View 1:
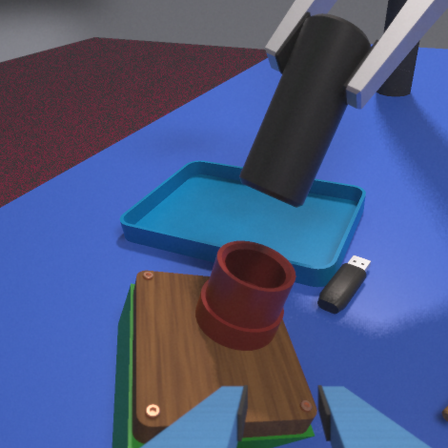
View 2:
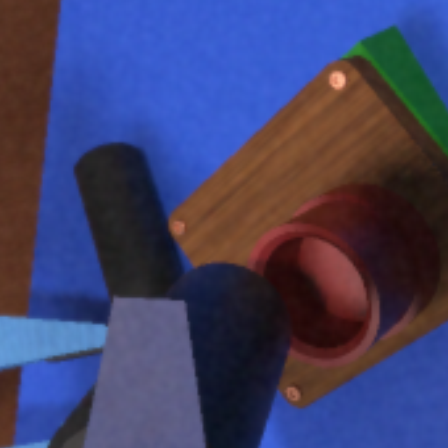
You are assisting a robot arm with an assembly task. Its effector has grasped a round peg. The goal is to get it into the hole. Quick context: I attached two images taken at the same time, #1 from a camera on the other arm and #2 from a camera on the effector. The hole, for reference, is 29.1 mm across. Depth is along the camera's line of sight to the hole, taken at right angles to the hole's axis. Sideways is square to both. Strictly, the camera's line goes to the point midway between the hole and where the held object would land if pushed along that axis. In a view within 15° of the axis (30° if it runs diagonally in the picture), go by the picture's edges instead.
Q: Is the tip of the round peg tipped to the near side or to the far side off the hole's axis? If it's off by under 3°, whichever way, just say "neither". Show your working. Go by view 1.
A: If it were straight, the round peg would be seen about 67° from end-on
It's seen about 90° from end-on
Its rear end leans 90 - 67 = 23° to the far side, so its tip points to the near side
So: Near side

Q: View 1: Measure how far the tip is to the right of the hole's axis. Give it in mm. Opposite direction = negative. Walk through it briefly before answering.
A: Tip at (269, 195), hole at (257, 264)
Gap along the axis ≈ 33.7 mm
Pushed straight in, it lands at (245, 260)
Its miss has a component of 12.1 px left
Scale that way ≈ 2.21 px/mm
Offset = 12.1 / 2.21 = 5.5 mm
So: -5.5

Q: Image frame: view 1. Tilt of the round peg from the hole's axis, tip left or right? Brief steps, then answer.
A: Tip at (269, 195)
50 mm back along its center line: (319, 79)
If it were straight, that would be at (313, 72)
The difference has a component of 7.6 px right
At about 2.67 px/mm, that's 7.6 / 2.67 = 2.8 mm
Its rear end leans asin(2.8 / 50) = 3° that way, so its tip points left
So: Left
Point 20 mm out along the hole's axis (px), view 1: (271, 227)
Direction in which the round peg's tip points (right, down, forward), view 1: [-0.40, 0.91, 0.11]
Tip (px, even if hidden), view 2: (227, 323)
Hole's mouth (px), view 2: (309, 295)
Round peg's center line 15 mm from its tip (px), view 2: (212, 350)
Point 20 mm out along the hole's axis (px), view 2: (267, 324)
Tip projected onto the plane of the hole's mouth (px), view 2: (302, 274)

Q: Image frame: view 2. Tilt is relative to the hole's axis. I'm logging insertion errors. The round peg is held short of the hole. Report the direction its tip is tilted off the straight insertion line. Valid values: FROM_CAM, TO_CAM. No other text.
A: FROM_CAM
